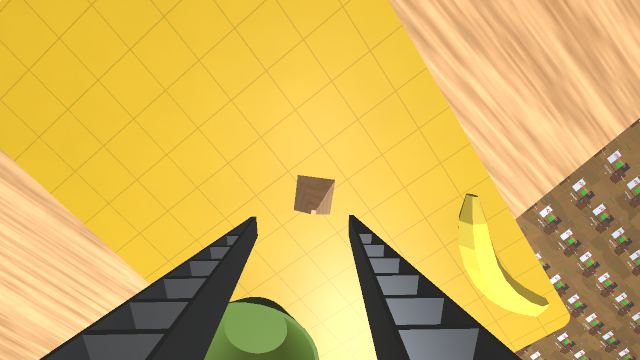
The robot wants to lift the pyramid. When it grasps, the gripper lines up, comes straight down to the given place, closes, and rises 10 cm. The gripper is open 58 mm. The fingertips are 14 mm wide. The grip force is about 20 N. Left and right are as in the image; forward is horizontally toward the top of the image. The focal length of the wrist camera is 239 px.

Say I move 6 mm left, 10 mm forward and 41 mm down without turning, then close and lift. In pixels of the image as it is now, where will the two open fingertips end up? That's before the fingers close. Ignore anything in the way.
(261, 191) and (334, 190)

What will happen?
It's held firmly, and lifts cleanly.
